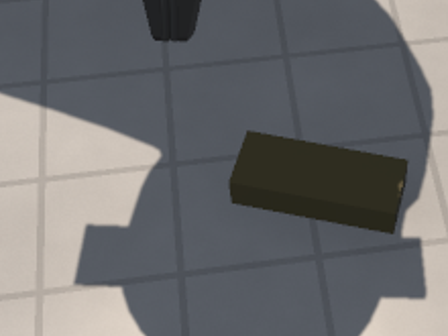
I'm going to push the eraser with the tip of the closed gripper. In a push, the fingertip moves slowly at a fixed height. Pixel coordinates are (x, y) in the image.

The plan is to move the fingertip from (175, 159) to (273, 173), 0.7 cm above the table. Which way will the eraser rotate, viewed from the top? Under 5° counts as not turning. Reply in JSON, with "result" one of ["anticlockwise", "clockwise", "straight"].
{"result": "straight"}
